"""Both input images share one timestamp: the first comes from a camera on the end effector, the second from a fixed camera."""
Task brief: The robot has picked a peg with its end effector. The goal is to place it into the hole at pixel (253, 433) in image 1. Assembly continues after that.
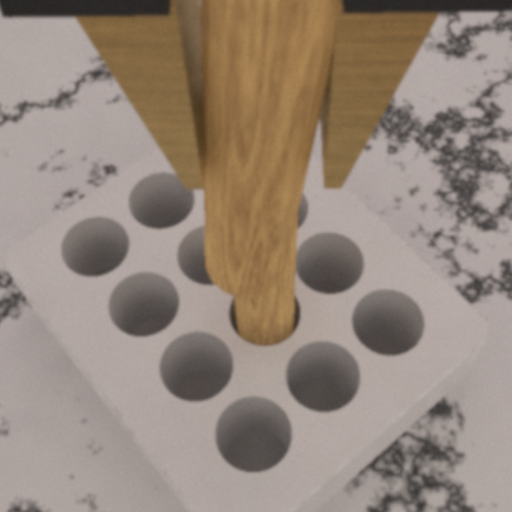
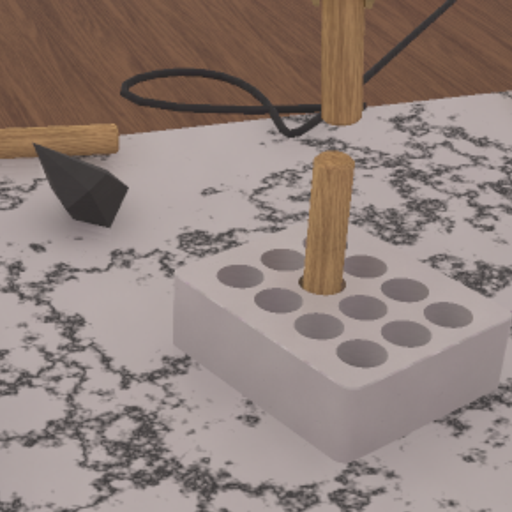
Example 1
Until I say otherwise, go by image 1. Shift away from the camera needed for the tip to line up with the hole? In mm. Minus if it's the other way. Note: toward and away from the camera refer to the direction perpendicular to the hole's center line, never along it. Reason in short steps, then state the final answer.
Image 1: tip at [245, 262], hole at [253, 433]
Image 2: tip at [341, 120], hole at [325, 244]
Let g be the gap along the axis, d the offset away from image 1's camera, and s the offset to the right in image 1
s ≈ 1.6 mm
In image 1 it looks 32.5 mm out along the axis: 0.26 g + 0.97 d - 0.01 s = 32.5
In image 2 it looks 47.4 mm out along the axis: 0.88 g - 0.46 d - 0.09 s = 47.4
Solving: g = 62.8 mm, d = 16.7 mm
Answer: -16.7
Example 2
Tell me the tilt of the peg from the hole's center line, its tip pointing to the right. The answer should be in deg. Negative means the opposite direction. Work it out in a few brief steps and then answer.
Tip at [245, 262]
50 mm back along its center line: [259, 127]
If it were straight, that would be at [232, 104]
The difference has a component of 24.3 px to the right
At about 7.16 px/mm, that's 24.3 / 7.16 = 3.4 mm
Its top leans asin(3.4 / 50) = 4° that way, so its tip points to the left
Answer: -4
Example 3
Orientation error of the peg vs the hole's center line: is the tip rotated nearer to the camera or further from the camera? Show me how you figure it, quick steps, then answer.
Tip at [245, 262]
50 mm back along its center line: [259, 127]
If it were straight, that would be at [232, 104]
The difference has a component of 23.7 px nearer to the camera
At about 5.76 px/mm, that's 23.7 / 5.76 = 4.1 mm
Its top leans asin(4.1 / 50) = 5° that way, so its tip points further from the camera
Answer: further
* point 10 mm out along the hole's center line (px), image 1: [252, 422]
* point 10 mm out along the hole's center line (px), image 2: [327, 223]
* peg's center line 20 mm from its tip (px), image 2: [342, 68]
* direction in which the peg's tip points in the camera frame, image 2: [0.04, 0.85, 0.53]
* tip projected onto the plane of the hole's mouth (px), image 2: [327, 264]
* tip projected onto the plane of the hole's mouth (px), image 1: [254, 368]
